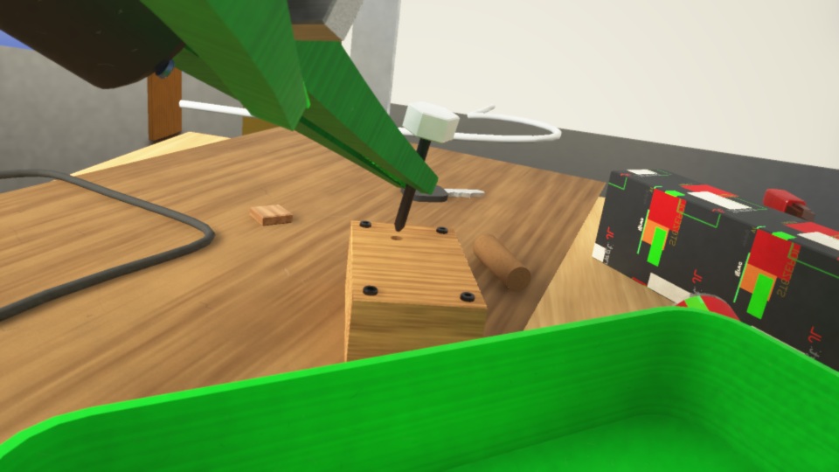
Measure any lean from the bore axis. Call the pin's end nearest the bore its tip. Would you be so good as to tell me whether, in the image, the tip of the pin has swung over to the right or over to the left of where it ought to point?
It has swung 10° over to the left.

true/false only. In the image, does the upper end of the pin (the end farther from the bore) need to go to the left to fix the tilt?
true

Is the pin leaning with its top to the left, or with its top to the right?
Top to the right

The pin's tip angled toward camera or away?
away

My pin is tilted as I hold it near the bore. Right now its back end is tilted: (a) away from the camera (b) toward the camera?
b
